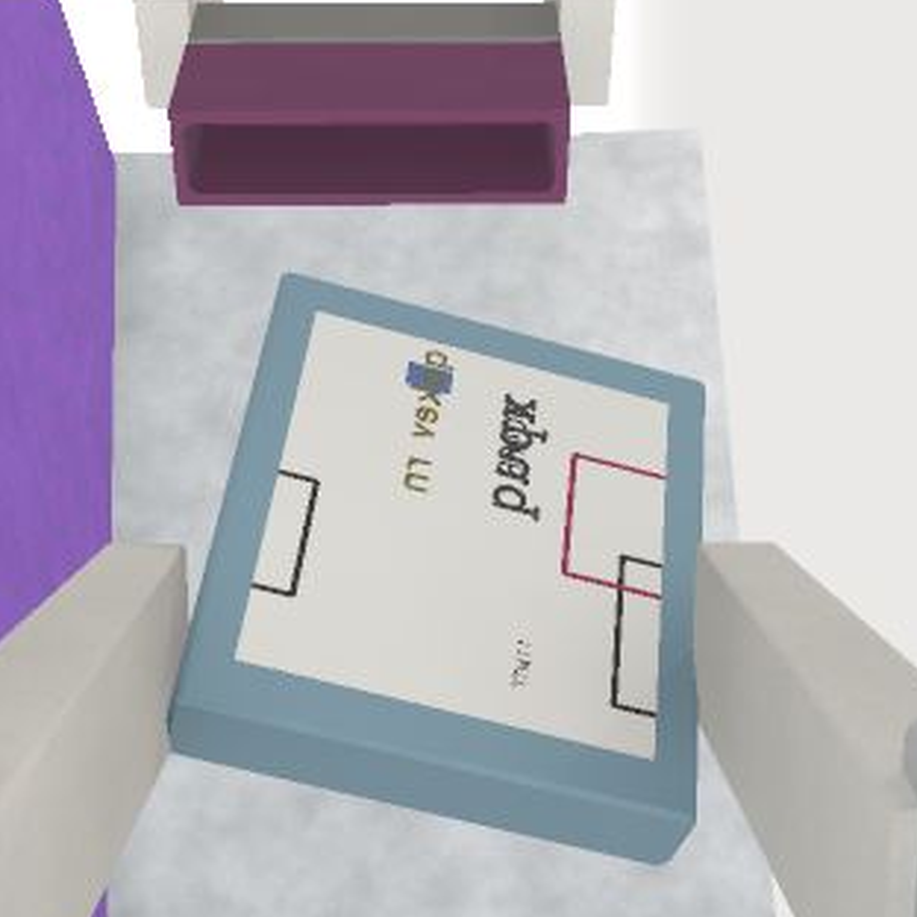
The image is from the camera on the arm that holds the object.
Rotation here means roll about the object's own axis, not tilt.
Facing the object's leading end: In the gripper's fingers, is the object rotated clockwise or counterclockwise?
counterclockwise
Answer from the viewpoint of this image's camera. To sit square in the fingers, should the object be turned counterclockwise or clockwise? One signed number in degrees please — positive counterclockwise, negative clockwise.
14.1
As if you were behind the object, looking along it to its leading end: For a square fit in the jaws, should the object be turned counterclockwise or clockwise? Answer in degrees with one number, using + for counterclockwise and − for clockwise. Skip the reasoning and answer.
14.1
